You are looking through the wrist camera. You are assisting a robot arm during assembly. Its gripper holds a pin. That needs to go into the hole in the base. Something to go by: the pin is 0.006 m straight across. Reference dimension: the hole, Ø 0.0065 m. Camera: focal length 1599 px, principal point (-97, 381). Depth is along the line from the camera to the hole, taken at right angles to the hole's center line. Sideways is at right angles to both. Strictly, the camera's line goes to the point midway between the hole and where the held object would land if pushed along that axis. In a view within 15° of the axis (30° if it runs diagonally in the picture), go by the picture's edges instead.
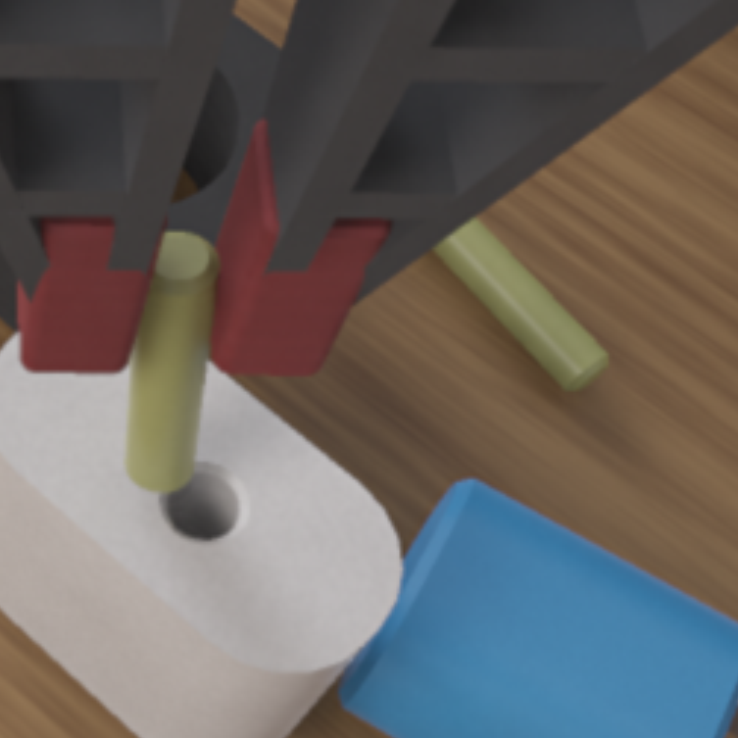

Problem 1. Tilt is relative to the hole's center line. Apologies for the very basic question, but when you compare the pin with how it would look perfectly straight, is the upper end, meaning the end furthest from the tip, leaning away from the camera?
Yes
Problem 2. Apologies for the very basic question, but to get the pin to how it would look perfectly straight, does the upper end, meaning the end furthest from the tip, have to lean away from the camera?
No
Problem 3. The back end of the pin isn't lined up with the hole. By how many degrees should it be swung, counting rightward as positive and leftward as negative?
+8°
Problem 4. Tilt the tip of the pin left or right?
Left
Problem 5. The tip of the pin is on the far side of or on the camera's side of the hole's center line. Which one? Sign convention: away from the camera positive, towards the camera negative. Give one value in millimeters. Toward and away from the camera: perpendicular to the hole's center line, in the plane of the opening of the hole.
0.6
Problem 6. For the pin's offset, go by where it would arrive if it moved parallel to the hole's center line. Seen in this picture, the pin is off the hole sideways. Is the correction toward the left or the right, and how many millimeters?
Toward the right, 4.7 mm
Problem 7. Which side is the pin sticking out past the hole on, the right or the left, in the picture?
left
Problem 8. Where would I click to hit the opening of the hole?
(204, 502)
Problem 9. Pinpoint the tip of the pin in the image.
(158, 468)
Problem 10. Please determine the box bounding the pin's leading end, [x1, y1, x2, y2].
[133, 446, 184, 489]
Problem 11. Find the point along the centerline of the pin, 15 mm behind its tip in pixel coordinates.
(168, 365)
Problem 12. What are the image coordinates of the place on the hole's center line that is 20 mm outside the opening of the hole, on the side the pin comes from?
(251, 399)
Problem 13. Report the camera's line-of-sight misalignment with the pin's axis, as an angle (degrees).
33
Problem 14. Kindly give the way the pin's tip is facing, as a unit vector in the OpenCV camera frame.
[0.08, 0.58, 0.81]
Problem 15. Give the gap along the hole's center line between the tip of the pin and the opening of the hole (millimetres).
1.7
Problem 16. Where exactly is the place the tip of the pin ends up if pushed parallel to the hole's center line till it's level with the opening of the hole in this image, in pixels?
(155, 476)
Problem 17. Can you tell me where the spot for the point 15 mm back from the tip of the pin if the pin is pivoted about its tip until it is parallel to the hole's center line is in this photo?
(188, 389)
